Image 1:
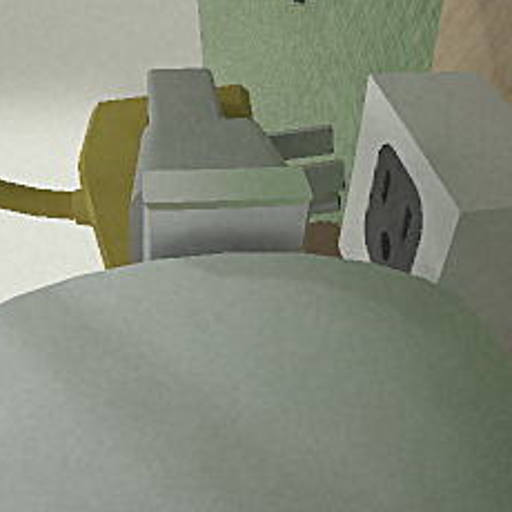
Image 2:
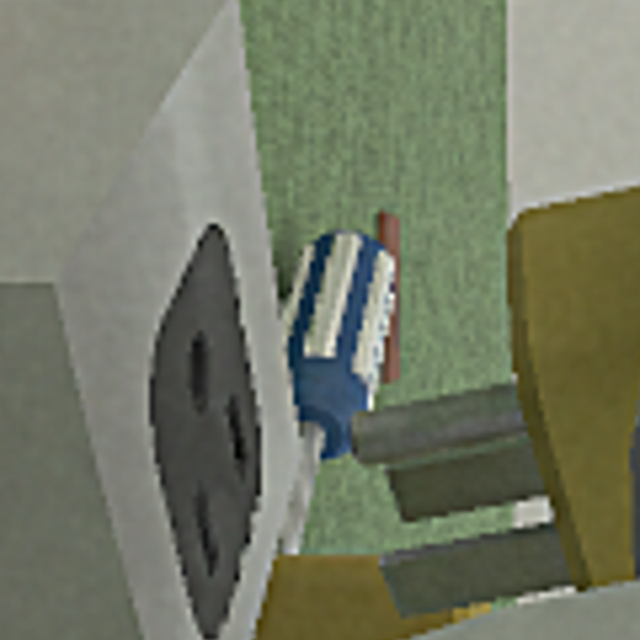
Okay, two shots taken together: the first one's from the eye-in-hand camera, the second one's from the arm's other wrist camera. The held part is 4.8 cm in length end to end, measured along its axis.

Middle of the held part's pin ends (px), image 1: [338, 177]
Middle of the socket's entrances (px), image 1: [390, 225]
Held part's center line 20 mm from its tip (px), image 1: [240, 190]
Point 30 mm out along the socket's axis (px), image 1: [248, 234]
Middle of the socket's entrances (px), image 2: [212, 432]
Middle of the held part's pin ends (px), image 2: [374, 494]
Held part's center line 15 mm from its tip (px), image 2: [544, 461]
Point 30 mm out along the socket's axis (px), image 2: [582, 433]
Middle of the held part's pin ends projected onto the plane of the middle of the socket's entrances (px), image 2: [242, 492]
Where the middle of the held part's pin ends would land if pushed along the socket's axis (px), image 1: [392, 173]

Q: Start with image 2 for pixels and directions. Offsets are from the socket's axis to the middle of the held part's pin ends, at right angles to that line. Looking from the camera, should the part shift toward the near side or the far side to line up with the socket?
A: Near side

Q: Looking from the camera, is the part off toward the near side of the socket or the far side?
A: Far side

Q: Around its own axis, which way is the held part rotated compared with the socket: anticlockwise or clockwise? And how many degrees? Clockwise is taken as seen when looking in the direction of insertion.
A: 1° anticlockwise

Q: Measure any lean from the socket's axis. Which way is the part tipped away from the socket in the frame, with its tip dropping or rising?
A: dropping
